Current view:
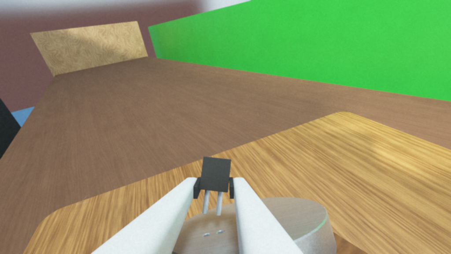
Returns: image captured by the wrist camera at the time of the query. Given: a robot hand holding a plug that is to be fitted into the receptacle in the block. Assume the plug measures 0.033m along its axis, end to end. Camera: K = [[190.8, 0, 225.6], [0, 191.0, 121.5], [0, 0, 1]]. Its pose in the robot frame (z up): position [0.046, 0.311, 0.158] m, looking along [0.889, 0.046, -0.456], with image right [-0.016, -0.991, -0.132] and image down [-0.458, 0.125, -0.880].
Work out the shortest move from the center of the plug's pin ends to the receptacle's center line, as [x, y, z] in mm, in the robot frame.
[-3.6, -0.4, 2.9]
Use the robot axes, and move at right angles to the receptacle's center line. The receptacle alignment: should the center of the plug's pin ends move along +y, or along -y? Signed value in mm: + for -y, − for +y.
0.4
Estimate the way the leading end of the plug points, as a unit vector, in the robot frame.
[-0.64, 0.22, -0.74]
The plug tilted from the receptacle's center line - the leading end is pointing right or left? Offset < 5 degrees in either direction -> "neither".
left
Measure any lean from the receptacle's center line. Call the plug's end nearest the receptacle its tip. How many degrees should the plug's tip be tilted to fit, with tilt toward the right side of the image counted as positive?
17°
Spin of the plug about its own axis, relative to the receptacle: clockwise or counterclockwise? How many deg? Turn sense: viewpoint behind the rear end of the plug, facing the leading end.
clockwise, 2 degrees
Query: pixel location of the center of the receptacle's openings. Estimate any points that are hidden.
[213, 233]
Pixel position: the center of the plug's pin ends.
[211, 213]
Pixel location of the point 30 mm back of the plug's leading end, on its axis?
[217, 162]
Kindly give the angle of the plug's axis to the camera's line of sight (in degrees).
77 degrees
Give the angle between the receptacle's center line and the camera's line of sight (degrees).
72 degrees
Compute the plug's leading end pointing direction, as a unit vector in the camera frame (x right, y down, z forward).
[-0.11, 0.97, -0.22]
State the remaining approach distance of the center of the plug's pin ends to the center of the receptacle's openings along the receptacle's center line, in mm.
9.1 mm
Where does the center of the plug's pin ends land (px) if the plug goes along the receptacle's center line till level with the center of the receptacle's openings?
[214, 230]
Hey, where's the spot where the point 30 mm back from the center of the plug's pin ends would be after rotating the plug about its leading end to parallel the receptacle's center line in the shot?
[203, 163]
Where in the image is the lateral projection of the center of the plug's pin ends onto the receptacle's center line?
[210, 216]
